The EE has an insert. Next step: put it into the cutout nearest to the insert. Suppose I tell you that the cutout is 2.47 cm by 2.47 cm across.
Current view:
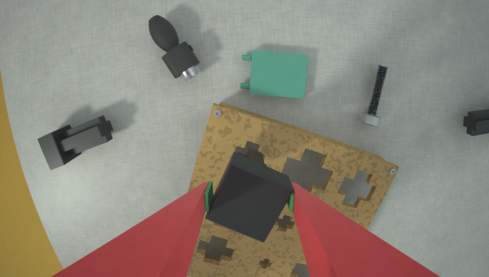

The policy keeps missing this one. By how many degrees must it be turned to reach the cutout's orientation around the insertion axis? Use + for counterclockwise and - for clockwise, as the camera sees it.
7°
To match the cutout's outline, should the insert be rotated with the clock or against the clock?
against
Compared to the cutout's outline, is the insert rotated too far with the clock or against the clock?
with
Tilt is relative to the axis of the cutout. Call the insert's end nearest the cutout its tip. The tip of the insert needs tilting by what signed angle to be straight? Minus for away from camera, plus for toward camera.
+5°
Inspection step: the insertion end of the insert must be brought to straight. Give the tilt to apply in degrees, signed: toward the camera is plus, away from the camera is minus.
5°
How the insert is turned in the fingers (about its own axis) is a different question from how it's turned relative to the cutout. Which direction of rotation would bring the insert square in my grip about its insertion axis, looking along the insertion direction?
Counterclockwise
